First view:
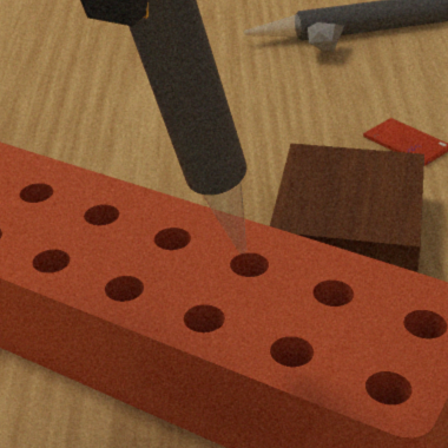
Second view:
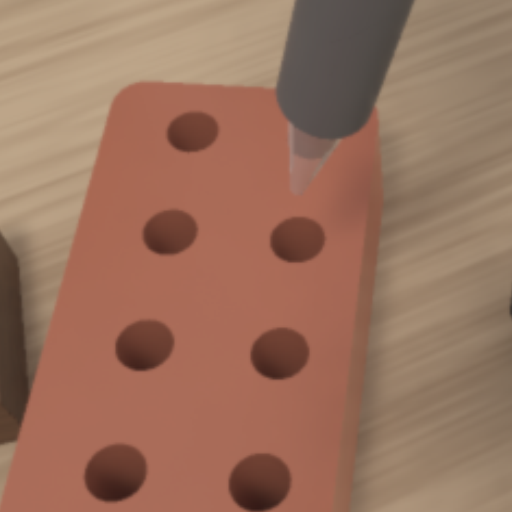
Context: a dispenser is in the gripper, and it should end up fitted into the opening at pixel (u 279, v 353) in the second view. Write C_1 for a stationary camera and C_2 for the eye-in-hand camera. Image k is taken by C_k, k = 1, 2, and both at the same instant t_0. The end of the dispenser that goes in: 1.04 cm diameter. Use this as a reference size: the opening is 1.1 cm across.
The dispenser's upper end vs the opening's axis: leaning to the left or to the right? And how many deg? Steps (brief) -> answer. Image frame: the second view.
Tip at [297, 190]
30 mm back along its center line: [328, 84]
If it were straight, that would be at [272, 60]
The difference has a component of 48.7 px to the right
At about 7.22 px/mm, that's 48.7 / 7.22 = 6.7 mm
Its upper end leans asin(6.7 / 30) = 13° that way, so its tip points to the left
Answer: right, 13 degrees

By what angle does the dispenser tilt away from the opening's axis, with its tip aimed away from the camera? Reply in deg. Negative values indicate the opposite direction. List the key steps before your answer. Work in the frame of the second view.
Tip at [297, 190]
30 mm back along its center line: [328, 84]
If it were straight, that would be at [272, 60]
The difference has a component of 27.8 px nearer to the camera
At about 5.47 px/mm, that's 27.8 / 5.47 = 5.1 mm
Its upper end leans asin(5.1 / 30) = 10° that way, so its tip points further from the camera
Answer: 10

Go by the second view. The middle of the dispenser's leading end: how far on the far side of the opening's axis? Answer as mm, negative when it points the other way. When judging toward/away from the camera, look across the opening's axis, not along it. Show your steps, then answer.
The second view: tip at [297, 190], opening at [279, 353]
The first view: tip at [242, 250], opening at [204, 318]
Let g be the gap along the axis, d the offset away from the second view's camera, and s the offset to the right in the second view
s ≈ 9.3 mm
In the second view it looks 25.3 mm out along the axis: 0.48 g + 0.88 d - 0.05 s = 25.3
In the first view it looks 15.6 mm out along the axis: 0.74 g - 0.15 d - 0.65 s = 15.6
Solving: g = 31.7 mm, d = 12.0 mm
Answer: 12.0
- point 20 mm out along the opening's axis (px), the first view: [201, 258]
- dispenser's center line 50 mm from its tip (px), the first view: [189, 94]
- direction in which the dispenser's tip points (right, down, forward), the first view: [0.27, 0.71, 0.65]
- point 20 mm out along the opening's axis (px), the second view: [264, 299]
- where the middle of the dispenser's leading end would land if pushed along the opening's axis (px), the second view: [315, 288]
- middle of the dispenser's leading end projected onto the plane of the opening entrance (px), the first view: [243, 348]

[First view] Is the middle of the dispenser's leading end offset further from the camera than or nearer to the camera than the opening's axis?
nearer

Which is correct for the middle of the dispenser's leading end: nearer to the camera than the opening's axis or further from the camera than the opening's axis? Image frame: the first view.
nearer
